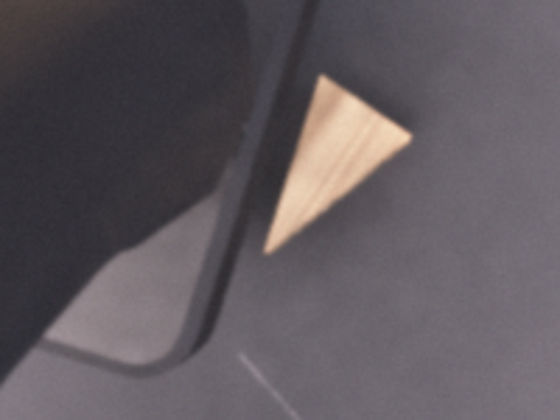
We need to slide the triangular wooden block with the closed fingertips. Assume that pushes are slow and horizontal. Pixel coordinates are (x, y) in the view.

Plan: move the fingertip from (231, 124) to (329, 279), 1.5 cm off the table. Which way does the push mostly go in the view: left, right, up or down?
down

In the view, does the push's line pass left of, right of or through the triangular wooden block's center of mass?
Left of it

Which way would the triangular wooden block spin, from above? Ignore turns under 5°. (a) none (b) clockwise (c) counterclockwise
c
